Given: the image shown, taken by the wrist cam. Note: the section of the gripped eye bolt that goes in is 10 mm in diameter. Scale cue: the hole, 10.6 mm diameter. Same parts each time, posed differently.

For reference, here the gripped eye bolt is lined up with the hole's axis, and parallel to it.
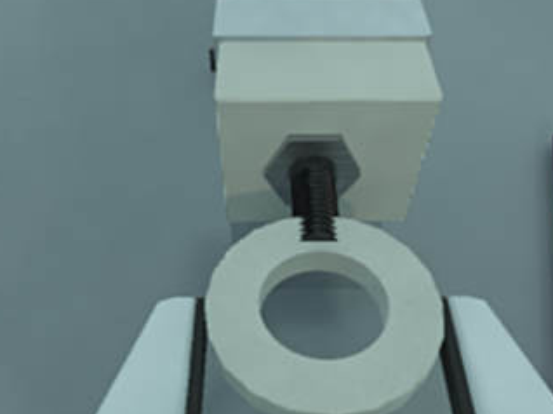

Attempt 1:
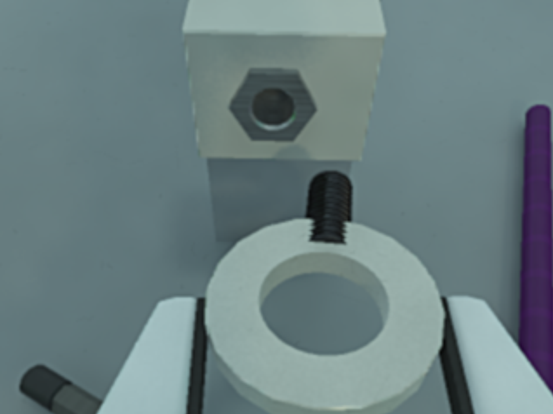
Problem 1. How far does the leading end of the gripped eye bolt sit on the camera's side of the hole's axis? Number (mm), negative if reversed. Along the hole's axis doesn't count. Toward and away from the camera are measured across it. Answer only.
-4

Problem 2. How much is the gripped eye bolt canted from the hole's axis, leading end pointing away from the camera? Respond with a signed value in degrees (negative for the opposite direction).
3.0

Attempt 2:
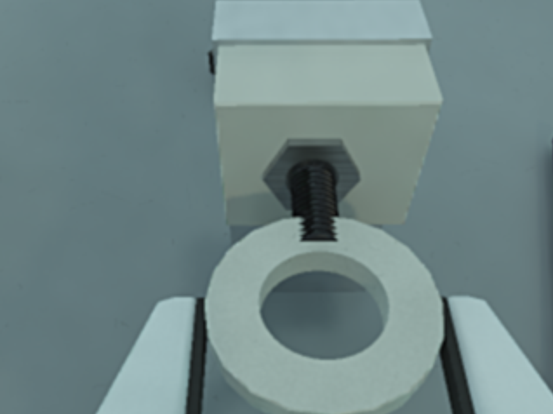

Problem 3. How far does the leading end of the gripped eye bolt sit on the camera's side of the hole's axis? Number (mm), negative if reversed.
0

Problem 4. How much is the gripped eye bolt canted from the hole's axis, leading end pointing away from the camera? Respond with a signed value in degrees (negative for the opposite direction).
-0.1

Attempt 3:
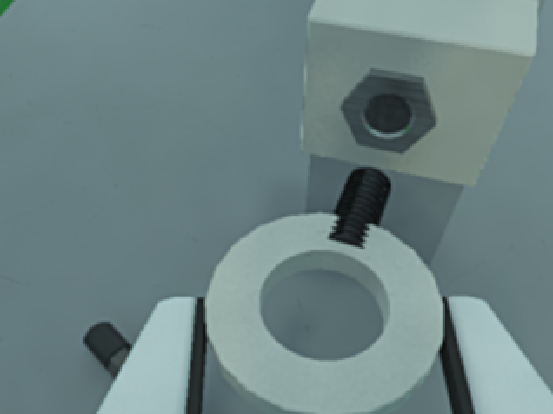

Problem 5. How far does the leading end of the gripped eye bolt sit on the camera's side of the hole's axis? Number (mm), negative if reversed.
-5

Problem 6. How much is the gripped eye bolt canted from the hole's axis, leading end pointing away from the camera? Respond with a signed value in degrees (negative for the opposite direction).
-0.5

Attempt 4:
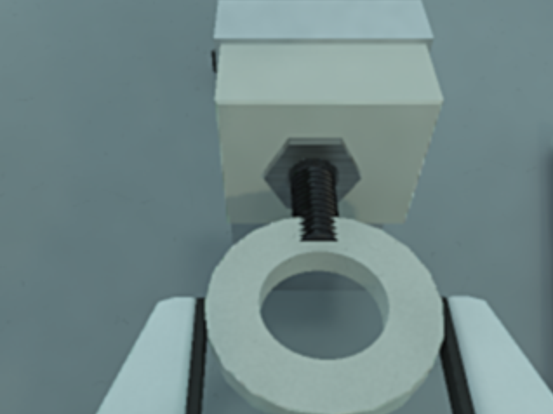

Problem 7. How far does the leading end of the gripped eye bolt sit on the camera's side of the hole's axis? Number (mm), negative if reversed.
0

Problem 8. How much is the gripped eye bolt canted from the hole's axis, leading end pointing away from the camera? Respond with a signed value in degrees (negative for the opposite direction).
0.0

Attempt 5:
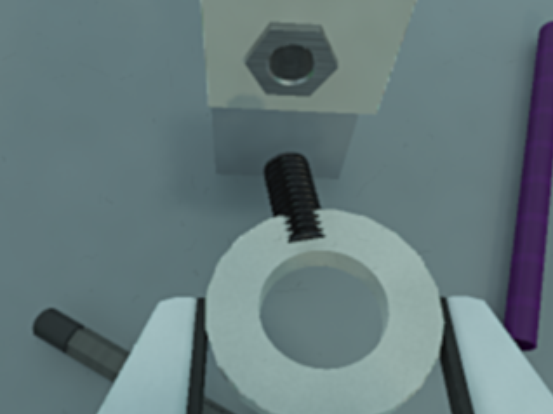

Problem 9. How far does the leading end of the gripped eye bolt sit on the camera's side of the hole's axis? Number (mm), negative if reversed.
0

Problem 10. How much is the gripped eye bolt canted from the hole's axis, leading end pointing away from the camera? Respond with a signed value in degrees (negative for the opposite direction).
3.0

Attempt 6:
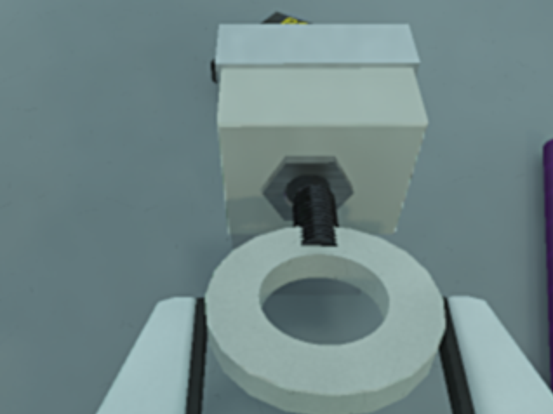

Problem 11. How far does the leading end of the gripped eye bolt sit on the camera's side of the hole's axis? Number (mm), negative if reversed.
2

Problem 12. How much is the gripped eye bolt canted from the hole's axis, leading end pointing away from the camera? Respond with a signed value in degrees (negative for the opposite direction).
11.3

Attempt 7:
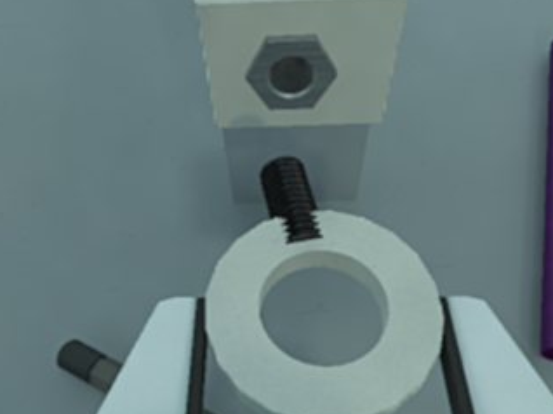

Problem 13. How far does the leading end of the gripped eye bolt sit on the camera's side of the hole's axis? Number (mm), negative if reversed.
-1
